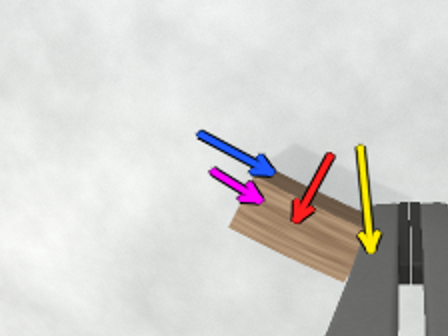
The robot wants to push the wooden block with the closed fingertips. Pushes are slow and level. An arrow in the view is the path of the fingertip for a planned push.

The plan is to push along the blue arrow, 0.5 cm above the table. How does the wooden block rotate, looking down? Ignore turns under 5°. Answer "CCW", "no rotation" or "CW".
CW
